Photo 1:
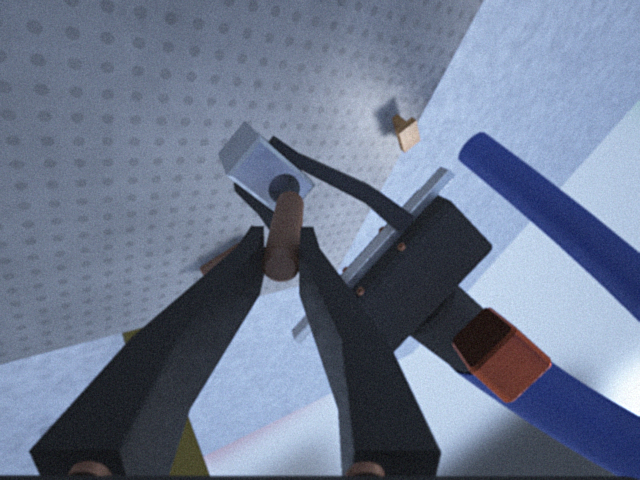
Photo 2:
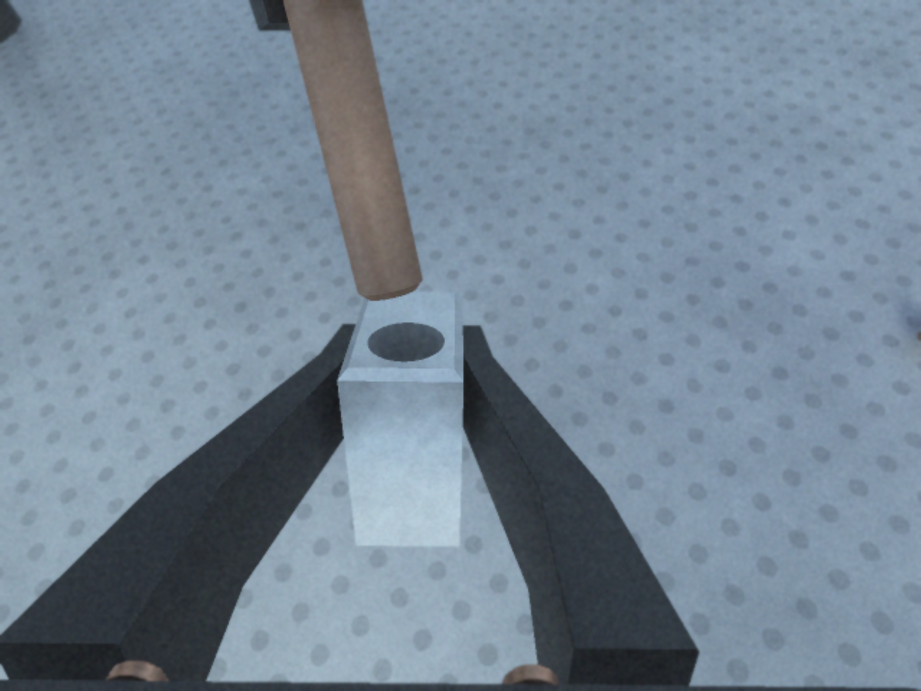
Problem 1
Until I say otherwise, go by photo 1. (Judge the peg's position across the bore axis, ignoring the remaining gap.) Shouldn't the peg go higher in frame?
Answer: Yes
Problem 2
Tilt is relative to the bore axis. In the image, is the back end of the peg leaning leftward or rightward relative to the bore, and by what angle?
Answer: Leftward, 17°
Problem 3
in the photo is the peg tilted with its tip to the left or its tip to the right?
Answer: right
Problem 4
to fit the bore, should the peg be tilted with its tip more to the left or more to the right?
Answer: left
